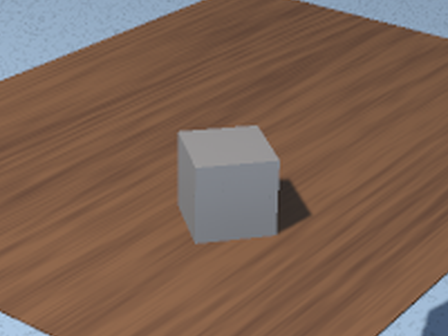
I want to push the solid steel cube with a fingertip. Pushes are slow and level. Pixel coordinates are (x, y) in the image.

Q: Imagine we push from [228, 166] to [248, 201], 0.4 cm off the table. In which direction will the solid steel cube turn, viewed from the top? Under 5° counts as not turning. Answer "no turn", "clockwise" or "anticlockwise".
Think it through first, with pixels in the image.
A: In the image, it goes mostly down.
The center of mass is at [226, 183]. Projected to the push's height, it's at [226, 209].
The push's line passes right of the center of mass.
Pushing down, right of the center of mass, turns it clockwise.
Answer: clockwise
